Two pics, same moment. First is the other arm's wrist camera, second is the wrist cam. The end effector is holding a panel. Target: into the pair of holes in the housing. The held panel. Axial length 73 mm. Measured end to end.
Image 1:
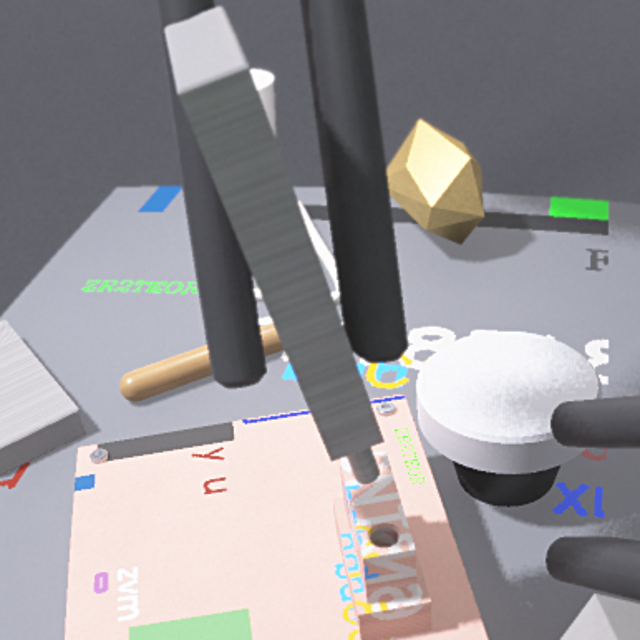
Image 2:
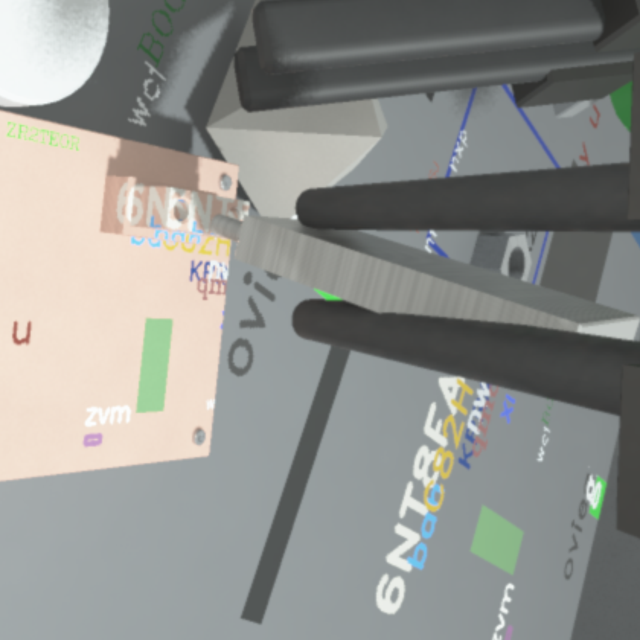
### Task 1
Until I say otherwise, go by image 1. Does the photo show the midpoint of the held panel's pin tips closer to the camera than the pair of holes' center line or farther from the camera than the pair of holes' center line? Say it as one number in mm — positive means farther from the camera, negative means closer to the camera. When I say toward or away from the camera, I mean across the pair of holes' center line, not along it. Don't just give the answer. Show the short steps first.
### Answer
Image 1: tip at x=356, y=443, pair of holes at x=375, y=501
Image 2: tip at x=241, y=224, pair of holes at x=209, y=214
Let g be the gap along the axis, d the offset away from image 1's camera, and s the offset to the right in image 1
s ≈ -2.4 mm
In image 1 it looks 10.1 mm out along the axis: 0.73 g + 0.68 d + 0.01 s = 10.1
In image 2 it looks 6.8 mm out along the axis: 0.73 g - 0.67 d + 0.13 s = 6.8
Solving: g = 11.8 mm, d = 2.2 mm
Answer: 2.2
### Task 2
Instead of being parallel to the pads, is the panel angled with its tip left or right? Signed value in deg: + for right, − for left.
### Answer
14
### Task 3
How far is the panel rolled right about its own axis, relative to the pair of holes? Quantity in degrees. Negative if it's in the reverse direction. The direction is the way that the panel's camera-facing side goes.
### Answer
4
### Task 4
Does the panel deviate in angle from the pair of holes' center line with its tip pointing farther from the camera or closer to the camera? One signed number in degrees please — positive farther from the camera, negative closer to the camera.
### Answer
4
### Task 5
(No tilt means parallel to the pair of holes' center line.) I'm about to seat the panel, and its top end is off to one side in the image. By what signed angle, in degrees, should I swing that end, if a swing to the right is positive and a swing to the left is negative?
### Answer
12°
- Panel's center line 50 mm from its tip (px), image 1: x=259, y=194
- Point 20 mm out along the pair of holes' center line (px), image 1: x=367, y=411
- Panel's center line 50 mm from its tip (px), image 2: x=461, y=298
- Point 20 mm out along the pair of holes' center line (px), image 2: x=281, y=217
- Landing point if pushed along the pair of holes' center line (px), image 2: x=201, y=222
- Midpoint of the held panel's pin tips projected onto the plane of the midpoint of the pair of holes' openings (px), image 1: x=360, y=493
